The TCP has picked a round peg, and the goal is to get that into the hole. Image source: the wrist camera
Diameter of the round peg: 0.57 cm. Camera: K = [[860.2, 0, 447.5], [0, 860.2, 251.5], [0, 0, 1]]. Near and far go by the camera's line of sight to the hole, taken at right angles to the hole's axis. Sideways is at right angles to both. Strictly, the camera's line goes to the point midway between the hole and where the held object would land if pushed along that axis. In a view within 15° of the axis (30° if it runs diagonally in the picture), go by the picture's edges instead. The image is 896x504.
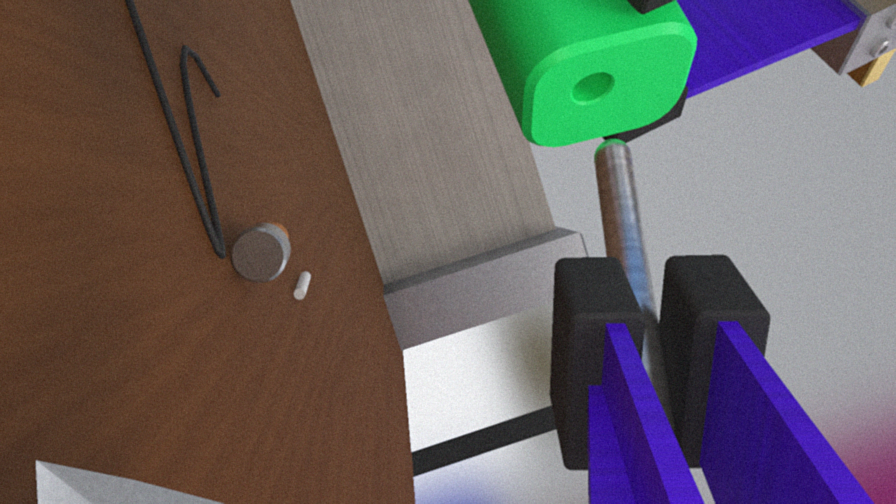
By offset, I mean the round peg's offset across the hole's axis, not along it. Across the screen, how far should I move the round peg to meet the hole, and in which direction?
1.0 mm to the right
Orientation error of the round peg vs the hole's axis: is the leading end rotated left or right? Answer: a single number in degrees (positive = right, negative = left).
13
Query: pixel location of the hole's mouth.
(592, 89)
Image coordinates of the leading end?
(610, 143)
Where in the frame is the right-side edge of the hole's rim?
(611, 79)
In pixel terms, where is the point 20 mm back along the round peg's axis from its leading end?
(627, 257)
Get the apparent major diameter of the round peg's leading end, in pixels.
17 px
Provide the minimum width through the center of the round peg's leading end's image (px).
10 px
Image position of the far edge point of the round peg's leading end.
(612, 148)
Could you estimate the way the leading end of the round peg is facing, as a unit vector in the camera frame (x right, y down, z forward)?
[-0.02, -0.86, 0.51]
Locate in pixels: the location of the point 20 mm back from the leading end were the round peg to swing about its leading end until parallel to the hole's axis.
(662, 252)
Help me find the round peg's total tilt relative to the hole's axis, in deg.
15 degrees
